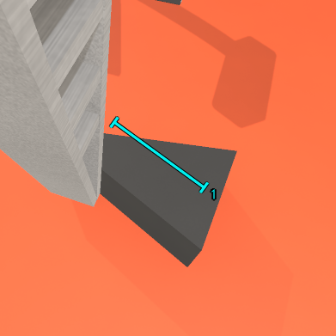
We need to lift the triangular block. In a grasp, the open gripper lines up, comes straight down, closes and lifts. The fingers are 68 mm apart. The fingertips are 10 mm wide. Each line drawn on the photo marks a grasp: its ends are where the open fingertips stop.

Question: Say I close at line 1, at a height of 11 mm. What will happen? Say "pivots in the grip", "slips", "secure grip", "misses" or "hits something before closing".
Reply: hits something before closing
